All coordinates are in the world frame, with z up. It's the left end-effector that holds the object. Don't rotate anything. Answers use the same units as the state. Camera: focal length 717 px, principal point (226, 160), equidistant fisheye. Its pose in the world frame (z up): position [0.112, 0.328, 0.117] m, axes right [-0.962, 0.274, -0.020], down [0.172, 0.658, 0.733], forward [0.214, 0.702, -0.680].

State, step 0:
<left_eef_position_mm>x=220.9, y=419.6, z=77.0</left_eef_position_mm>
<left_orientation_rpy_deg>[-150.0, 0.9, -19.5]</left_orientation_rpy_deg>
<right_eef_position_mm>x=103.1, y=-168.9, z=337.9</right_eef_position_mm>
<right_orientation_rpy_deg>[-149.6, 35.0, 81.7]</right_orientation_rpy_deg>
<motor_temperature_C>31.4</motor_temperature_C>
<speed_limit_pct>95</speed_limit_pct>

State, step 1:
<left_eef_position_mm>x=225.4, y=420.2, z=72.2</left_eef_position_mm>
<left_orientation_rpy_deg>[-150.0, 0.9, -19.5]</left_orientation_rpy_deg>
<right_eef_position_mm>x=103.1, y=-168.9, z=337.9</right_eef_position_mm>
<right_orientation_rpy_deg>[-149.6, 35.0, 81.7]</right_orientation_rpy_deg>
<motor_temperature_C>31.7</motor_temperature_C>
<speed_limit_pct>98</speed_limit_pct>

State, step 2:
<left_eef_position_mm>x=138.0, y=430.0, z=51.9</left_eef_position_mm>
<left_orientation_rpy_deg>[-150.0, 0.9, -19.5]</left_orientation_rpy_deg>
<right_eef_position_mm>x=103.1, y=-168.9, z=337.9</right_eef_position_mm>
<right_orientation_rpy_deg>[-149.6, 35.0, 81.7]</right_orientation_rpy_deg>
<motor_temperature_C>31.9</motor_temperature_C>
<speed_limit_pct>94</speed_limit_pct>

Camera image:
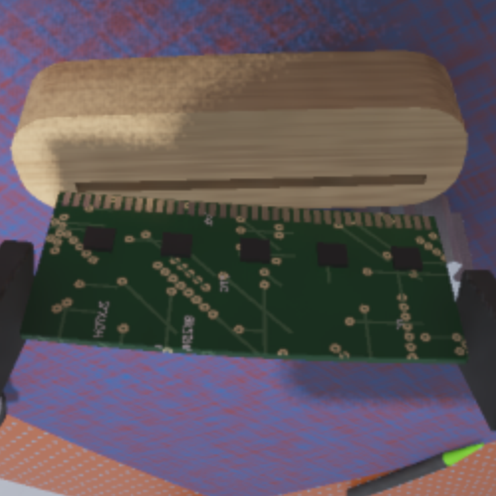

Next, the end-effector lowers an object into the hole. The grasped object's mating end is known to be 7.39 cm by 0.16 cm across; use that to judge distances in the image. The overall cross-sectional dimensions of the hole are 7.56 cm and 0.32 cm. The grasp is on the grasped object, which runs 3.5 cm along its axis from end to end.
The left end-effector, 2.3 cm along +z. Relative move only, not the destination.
x=0.0, y=0.0, z=23.0
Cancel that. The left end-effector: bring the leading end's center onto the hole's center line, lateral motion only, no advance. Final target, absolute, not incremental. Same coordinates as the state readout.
x=139.7, y=437.1, z=51.9
